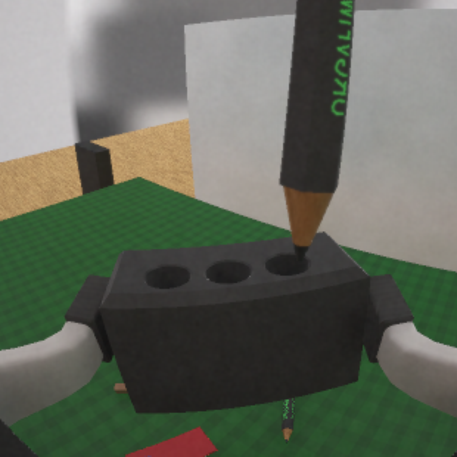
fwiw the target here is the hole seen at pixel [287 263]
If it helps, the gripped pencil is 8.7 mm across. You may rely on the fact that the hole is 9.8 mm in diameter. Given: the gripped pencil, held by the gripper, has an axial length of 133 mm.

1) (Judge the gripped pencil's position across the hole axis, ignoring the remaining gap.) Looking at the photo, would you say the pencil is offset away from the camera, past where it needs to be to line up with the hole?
No
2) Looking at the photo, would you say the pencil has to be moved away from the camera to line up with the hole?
Yes
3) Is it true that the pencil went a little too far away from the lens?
No
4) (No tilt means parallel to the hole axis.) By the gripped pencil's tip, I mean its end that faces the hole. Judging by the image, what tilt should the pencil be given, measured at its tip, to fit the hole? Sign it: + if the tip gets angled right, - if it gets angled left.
7°
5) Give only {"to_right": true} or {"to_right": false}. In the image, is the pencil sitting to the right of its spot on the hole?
{"to_right": true}
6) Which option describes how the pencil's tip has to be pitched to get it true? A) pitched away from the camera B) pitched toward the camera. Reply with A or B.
A
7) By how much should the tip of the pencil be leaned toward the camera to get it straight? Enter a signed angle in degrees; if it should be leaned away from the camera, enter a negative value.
-3°
